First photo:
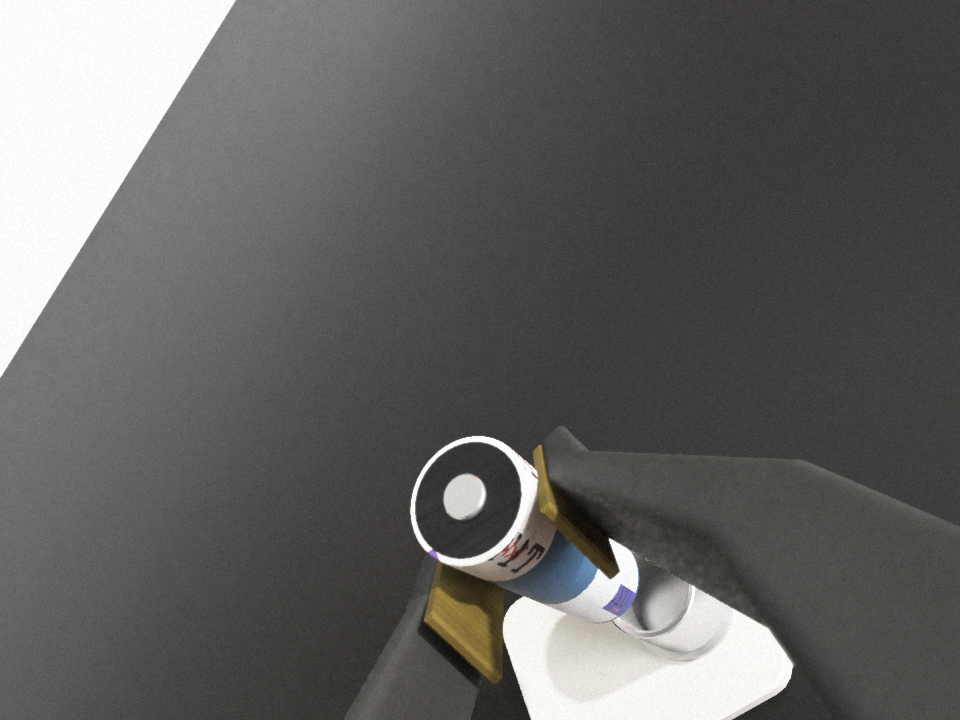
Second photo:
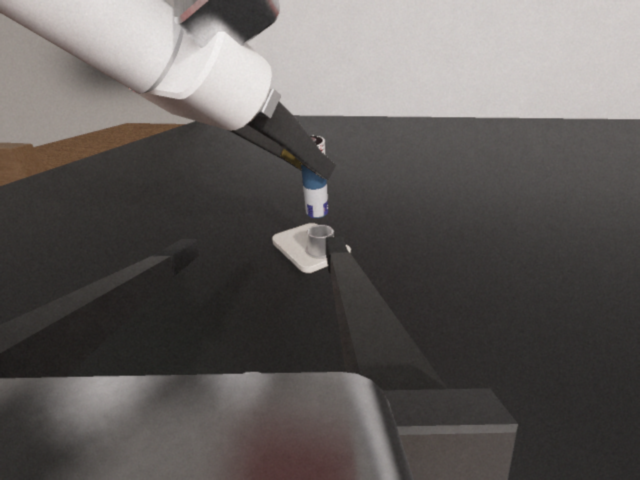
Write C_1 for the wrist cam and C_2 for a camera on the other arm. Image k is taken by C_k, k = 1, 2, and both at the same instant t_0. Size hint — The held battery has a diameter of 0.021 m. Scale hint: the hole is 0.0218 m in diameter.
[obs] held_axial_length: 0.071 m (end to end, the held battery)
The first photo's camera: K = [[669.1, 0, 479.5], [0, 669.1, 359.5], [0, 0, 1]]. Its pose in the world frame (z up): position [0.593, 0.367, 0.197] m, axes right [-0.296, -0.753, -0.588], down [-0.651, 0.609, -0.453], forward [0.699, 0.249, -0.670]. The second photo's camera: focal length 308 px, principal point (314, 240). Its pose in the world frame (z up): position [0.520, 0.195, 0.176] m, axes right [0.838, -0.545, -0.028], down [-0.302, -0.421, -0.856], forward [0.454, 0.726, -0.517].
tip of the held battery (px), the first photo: (596, 577)
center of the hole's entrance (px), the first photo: (645, 585)
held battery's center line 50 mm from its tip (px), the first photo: (515, 527)
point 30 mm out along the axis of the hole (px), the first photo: (589, 555)
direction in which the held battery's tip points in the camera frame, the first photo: [0.43, 0.44, 0.79]
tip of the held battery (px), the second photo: (317, 211)
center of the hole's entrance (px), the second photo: (320, 230)
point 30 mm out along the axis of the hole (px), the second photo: (319, 202)
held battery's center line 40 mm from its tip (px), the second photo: (314, 174)
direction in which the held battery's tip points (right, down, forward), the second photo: [0.07, 0.74, 0.67]
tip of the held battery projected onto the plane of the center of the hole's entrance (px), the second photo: (317, 229)
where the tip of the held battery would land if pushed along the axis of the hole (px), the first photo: (630, 594)
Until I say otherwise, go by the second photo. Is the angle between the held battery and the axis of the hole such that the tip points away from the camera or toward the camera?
away
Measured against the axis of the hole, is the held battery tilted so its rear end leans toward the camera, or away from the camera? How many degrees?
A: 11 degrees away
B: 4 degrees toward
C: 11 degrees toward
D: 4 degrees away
C
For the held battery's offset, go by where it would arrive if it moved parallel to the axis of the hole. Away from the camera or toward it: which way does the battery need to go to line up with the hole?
toward
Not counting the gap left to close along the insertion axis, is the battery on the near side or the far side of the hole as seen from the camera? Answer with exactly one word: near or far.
far
